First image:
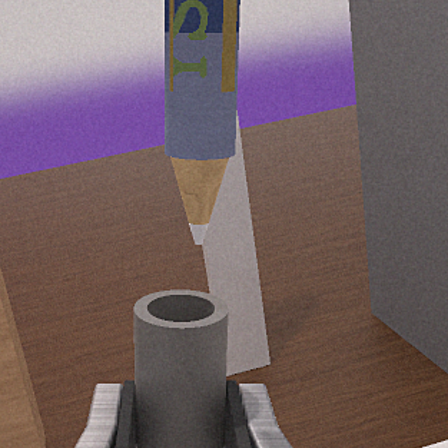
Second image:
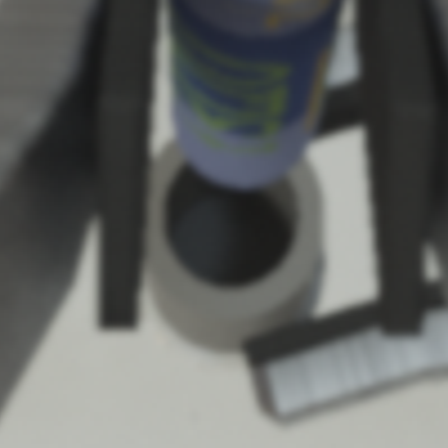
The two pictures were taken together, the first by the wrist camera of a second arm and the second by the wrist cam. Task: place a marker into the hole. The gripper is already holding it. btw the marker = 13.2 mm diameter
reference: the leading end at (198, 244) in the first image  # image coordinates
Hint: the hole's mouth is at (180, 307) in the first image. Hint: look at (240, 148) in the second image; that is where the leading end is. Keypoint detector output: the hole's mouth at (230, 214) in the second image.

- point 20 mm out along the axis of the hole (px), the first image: (181, 213)
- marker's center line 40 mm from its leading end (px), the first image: (201, 29)
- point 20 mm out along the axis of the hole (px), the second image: (232, 177)
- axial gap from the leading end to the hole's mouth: 14.2 mm
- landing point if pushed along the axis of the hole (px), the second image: (239, 176)
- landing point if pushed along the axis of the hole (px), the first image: (197, 311)
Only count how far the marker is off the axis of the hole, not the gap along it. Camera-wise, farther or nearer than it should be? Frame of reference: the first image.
Nearer
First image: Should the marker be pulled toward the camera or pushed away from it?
pushed
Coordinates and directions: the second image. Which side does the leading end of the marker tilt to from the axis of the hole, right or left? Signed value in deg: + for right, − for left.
0
